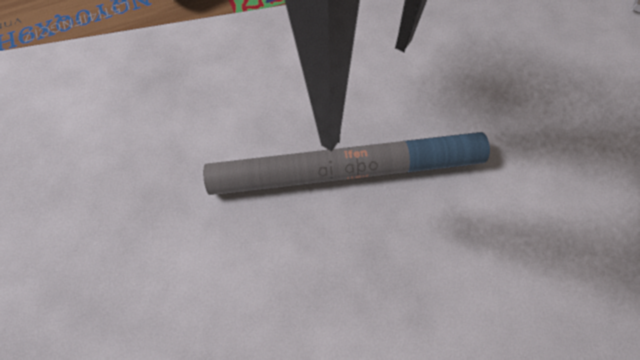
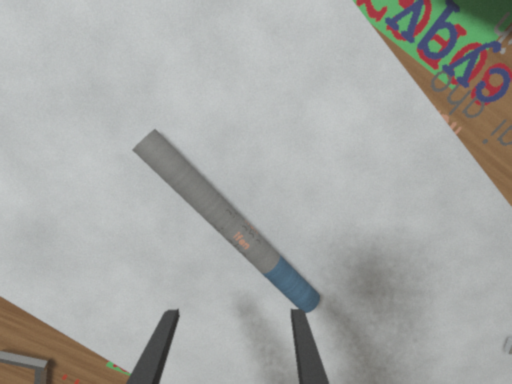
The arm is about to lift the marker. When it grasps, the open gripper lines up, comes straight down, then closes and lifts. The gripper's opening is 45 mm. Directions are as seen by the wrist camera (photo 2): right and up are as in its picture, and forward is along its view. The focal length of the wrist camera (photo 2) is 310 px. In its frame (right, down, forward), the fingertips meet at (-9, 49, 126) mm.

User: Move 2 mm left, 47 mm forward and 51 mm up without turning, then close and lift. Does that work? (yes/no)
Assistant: no

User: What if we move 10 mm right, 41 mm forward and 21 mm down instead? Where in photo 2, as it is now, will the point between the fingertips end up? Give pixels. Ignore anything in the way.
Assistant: (259, 321)

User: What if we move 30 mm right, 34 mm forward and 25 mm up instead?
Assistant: (298, 238)

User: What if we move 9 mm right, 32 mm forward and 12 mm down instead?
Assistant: (256, 311)

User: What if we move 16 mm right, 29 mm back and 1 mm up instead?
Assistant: (279, 345)
